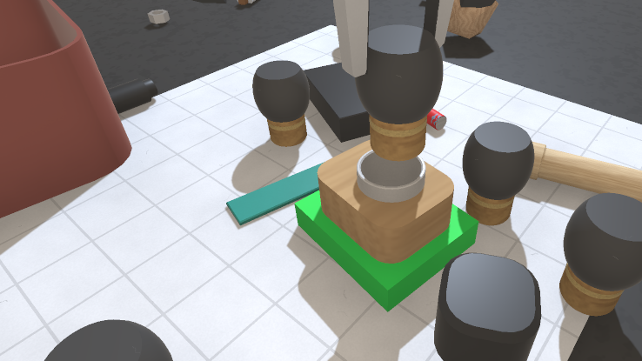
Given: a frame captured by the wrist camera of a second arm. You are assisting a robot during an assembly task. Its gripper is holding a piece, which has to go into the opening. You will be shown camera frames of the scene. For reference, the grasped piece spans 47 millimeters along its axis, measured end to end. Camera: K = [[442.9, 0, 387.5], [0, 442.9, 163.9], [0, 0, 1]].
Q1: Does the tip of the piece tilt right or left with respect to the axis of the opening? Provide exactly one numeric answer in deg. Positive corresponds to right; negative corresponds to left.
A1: 0
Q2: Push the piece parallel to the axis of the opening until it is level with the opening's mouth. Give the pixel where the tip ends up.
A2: [397, 163]
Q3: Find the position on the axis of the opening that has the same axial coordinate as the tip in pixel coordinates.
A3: [391, 147]
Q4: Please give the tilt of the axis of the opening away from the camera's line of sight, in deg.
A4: 52
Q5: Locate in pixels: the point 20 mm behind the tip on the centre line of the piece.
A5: [398, 104]
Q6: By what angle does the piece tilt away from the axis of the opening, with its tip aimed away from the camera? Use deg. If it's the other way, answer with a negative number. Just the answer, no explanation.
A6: 1
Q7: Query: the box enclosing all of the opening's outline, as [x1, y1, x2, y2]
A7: [360, 148, 421, 185]
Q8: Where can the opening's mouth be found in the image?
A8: [391, 165]
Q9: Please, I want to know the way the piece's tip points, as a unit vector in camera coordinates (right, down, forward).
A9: [0.00, 0.77, 0.63]
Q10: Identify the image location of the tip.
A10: [397, 144]
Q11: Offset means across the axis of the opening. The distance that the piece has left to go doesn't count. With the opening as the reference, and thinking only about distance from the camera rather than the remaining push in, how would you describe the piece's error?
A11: Further from the camera than the target
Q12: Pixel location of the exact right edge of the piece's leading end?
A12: [423, 145]
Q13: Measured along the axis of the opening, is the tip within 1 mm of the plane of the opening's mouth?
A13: No
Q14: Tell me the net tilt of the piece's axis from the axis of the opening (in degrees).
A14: 1
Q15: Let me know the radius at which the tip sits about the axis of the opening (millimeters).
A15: 3.4
